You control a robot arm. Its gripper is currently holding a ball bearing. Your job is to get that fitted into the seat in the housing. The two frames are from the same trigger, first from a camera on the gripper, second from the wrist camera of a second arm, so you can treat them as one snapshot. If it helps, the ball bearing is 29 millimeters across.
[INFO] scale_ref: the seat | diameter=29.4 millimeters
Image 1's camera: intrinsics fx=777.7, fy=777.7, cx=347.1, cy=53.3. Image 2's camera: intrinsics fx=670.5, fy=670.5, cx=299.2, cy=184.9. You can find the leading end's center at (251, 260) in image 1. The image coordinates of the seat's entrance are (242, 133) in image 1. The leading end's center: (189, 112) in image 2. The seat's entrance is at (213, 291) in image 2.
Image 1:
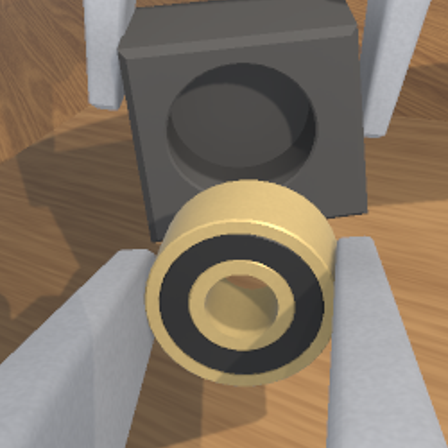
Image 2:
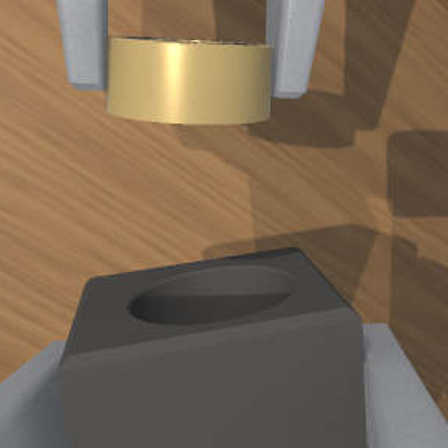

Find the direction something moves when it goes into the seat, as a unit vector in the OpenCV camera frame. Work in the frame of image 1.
[-0.15, -0.36, 0.92]

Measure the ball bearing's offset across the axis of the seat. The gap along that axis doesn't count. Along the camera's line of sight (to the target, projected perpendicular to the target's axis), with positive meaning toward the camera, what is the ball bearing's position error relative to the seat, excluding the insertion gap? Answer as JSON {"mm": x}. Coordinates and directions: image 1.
{"mm": -7}

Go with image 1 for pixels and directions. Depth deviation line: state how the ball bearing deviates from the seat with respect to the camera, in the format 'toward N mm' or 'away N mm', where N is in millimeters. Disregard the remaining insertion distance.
away 7 mm

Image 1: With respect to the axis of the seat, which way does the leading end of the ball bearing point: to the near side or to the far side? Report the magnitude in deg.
4.3 deg to the far side

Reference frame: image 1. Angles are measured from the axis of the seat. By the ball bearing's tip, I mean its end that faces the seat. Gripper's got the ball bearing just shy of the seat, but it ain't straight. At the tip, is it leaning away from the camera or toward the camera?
Away

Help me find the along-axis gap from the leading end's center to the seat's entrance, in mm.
32

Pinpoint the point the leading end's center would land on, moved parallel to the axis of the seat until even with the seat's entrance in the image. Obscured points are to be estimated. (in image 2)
(210, 280)

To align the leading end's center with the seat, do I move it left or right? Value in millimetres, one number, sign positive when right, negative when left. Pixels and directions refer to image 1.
0

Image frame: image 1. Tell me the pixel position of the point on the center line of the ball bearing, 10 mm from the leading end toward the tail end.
(243, 296)

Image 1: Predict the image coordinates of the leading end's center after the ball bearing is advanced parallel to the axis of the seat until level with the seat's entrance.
(245, 165)

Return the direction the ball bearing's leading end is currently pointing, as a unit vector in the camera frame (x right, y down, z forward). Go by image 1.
[0.00, -0.29, 0.96]

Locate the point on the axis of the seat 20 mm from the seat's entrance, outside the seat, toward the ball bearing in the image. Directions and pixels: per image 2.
(199, 182)

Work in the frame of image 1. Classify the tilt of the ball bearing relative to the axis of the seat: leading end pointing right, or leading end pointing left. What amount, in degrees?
8.4 deg right

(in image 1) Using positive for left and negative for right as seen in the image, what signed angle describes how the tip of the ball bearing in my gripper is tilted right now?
-8.4°

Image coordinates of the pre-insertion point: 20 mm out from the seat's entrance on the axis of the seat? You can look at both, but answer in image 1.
(245, 185)
